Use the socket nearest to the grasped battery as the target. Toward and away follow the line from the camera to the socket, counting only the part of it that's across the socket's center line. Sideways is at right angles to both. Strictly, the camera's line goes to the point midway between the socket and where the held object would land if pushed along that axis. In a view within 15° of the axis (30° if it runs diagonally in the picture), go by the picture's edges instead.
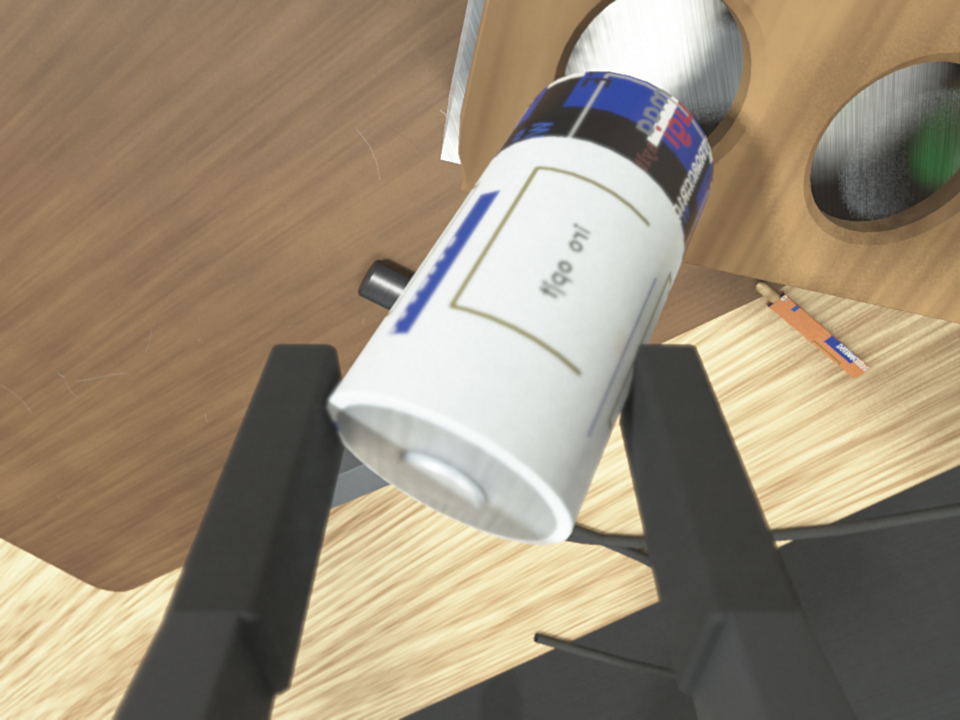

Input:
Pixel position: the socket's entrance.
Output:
[657, 92]
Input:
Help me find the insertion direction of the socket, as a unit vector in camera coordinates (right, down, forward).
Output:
[0.00, -0.63, 0.77]
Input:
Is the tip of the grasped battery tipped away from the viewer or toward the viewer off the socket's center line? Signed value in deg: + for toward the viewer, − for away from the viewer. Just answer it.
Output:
0.7
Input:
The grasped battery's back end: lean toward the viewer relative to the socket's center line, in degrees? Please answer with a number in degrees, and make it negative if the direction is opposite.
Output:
-0.7
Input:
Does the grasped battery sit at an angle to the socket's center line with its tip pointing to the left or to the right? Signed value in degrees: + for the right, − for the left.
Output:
31.3
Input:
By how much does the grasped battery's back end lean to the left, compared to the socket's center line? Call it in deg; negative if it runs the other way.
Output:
31.3
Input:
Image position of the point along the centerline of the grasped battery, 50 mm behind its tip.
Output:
[482, 404]
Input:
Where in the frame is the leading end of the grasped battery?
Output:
[612, 162]
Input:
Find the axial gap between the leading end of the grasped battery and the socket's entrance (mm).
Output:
17 mm
